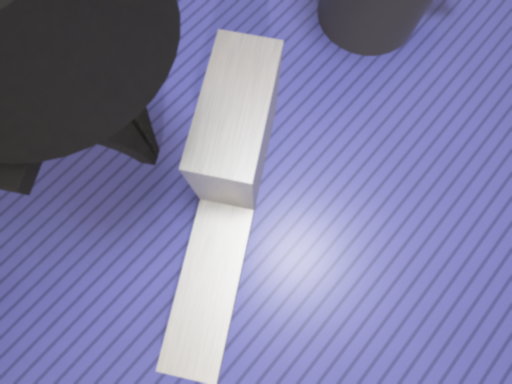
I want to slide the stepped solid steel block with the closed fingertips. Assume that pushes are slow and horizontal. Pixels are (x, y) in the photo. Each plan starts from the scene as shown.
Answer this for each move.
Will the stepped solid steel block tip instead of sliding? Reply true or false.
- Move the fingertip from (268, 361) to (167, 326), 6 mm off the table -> false
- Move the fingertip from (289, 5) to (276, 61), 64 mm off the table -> false
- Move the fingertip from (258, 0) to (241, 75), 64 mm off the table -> false
